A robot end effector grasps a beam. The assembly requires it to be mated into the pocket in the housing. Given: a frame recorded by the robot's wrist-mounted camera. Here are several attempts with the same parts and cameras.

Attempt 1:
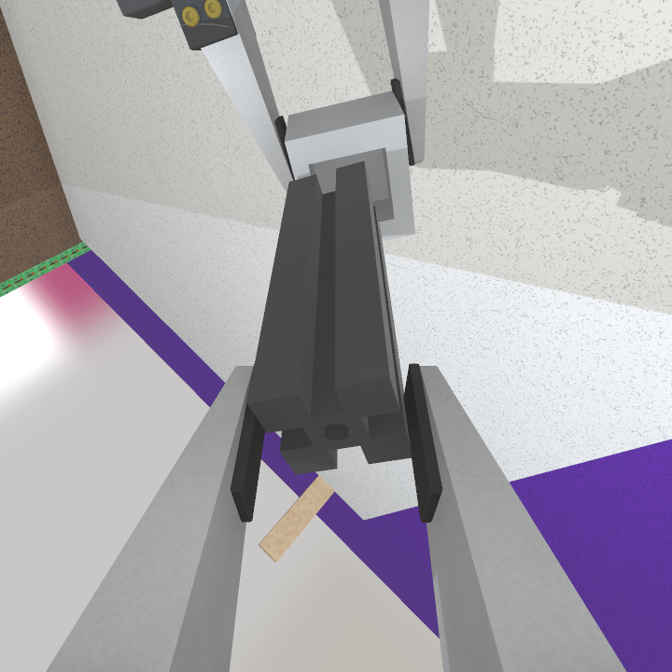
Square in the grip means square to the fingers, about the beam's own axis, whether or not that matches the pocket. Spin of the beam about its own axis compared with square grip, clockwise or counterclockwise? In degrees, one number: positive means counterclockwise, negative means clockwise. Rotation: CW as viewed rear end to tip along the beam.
15.7

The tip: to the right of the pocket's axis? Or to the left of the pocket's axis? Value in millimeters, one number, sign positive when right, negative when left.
-7

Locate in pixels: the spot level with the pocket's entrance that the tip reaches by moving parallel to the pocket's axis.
(336, 201)

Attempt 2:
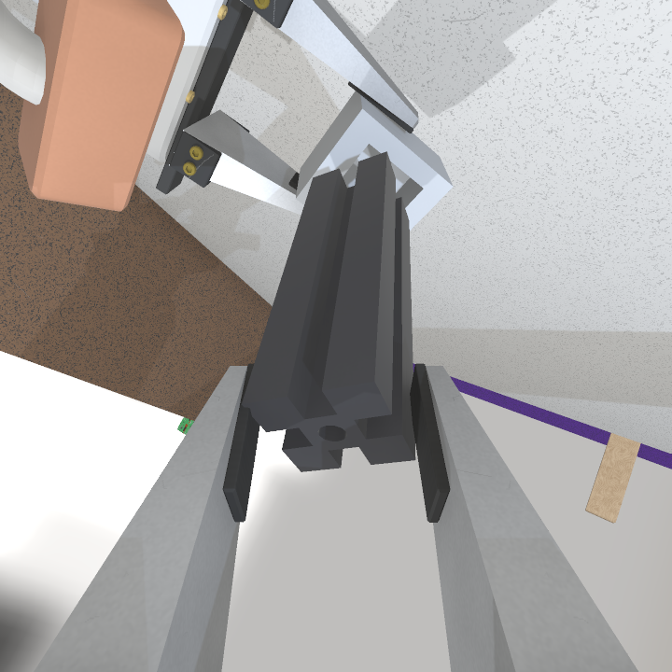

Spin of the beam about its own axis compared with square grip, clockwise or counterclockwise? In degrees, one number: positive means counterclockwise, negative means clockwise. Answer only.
22.2

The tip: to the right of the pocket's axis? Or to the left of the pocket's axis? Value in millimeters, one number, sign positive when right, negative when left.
-5

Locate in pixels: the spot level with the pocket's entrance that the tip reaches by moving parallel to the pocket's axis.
(360, 185)

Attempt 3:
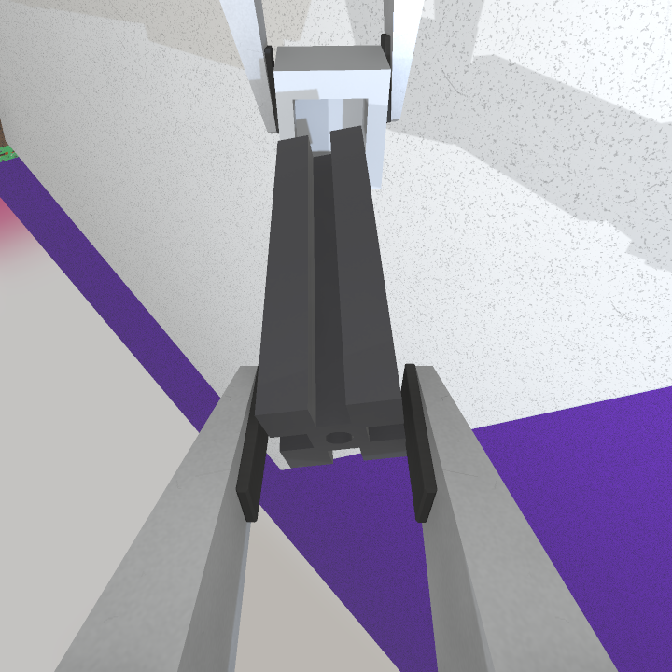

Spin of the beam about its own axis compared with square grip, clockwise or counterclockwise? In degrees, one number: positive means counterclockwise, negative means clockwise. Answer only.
9.6

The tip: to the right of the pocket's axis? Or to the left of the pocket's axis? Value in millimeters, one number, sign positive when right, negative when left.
-3

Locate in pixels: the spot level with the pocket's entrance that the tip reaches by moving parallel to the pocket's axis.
(324, 137)
